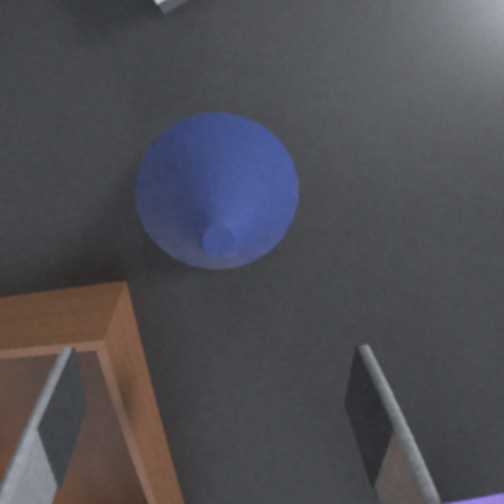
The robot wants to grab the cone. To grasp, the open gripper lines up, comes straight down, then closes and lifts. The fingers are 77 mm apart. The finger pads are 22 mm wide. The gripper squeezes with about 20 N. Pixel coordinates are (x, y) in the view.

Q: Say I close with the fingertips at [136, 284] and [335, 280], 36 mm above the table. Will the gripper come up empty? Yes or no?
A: Yes
